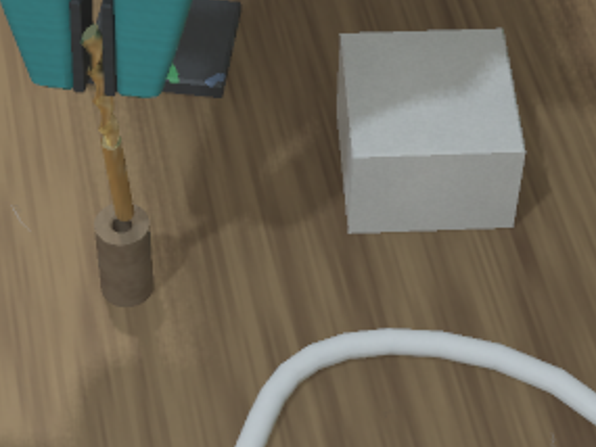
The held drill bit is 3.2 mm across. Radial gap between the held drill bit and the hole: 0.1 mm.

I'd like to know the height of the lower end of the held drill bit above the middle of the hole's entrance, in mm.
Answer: 2.5 mm
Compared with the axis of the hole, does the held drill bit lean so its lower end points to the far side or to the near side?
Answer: far side
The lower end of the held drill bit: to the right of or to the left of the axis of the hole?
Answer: right
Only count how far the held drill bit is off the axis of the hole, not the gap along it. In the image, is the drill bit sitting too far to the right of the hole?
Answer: Yes
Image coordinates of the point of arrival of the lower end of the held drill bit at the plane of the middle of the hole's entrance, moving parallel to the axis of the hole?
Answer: (125, 223)
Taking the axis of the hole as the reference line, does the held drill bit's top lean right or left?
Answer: left
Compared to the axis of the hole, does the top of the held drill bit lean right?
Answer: no
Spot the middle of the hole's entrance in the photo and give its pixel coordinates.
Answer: (121, 223)
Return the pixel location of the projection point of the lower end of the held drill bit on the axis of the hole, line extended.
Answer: (120, 213)
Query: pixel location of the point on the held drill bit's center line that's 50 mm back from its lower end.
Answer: (93, 48)
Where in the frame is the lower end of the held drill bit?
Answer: (125, 213)
